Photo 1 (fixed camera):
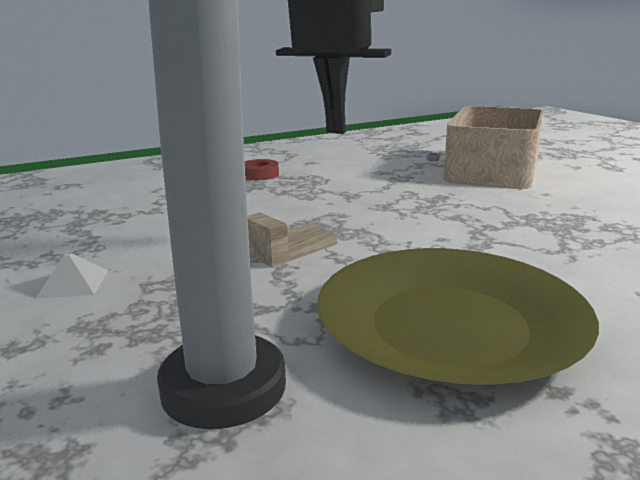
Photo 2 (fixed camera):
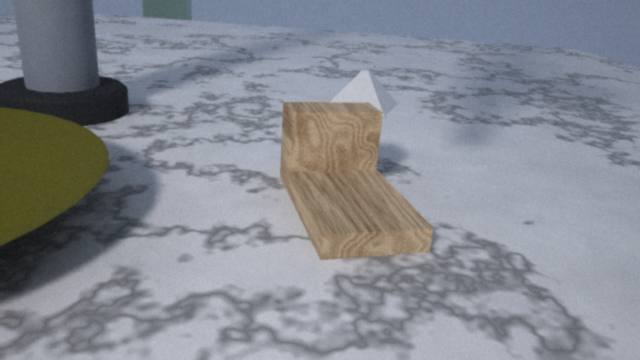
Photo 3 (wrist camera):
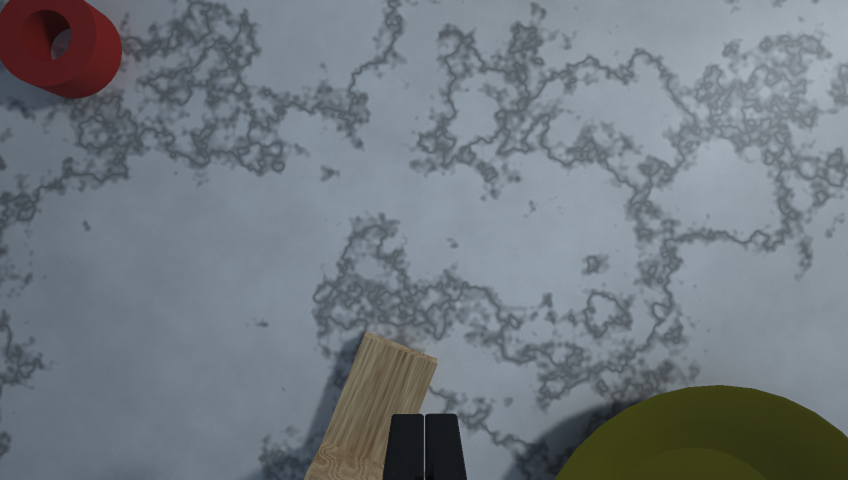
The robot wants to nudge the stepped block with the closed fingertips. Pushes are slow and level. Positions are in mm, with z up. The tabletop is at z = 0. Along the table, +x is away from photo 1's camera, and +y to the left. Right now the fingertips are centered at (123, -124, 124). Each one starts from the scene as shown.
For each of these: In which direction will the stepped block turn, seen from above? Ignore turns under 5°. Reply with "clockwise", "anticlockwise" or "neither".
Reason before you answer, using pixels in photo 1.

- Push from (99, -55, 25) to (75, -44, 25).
Center of mass: (281, 240)
Path: (276, 226) to (265, 235)
Looking along the push, its line passes 12 mm right of the center of mass.
Pushing on the right turns it counterclockwise.
Answer: anticlockwise

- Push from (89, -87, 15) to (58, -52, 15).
Center of mass: (281, 240)
Path: (305, 237) to (271, 249)
Looking along the push, its line passes 13 mm left of the center of mass.
Pushing on the left turns it clockwise.
Answer: clockwise

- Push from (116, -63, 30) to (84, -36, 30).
Center of mass: (281, 240)
Path: (284, 217) to (258, 227)
Looking along the push, its line passes 20 mm right of the center of mass.
Pushing on the right turns it counterclockwise.
Answer: anticlockwise

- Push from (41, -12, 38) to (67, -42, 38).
Center of mass: (281, 240)
Path: (229, 236) to (261, 226)
Looking along the push, its line passes 1 mm left of the center of mass.
That leaves almost no lever to turn it.
Answer: neither

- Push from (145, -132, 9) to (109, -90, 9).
Center of mass: (281, 240)
Path: (343, 223) to (308, 235)
The line of the push goes through the center of mass.
That leaves almost no lever to turn it.
Answer: neither
